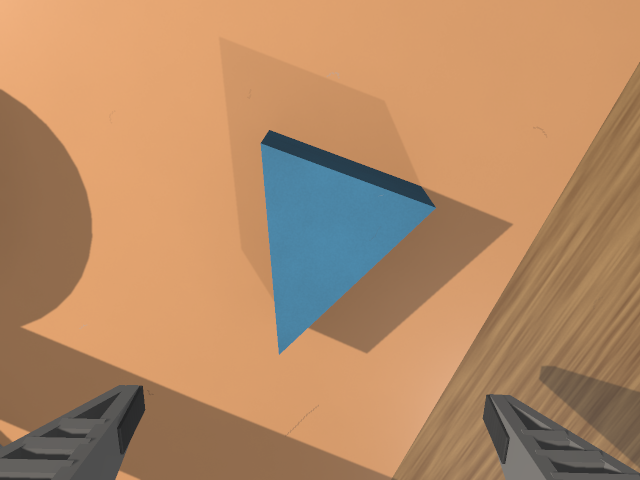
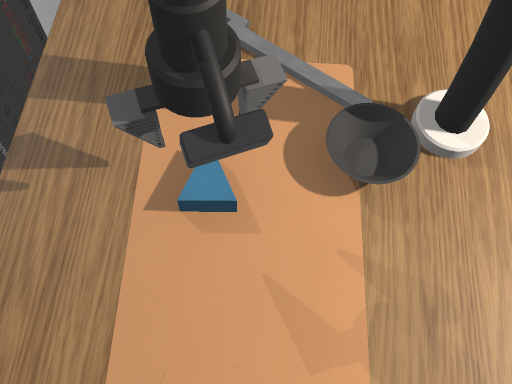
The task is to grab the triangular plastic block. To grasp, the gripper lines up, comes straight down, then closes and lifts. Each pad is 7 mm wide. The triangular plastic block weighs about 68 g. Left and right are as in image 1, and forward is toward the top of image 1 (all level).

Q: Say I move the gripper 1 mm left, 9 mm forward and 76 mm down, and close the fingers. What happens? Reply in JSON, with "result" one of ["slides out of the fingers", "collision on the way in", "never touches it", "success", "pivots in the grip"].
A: {"result": "never touches it"}

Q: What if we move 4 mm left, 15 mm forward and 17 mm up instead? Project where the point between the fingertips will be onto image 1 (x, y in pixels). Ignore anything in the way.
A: (290, 393)

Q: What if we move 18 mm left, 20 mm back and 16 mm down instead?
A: (248, 428)

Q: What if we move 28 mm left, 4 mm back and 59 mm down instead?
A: (231, 298)

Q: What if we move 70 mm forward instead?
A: (310, 74)

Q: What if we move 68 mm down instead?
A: (317, 278)

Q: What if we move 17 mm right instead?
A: (388, 402)
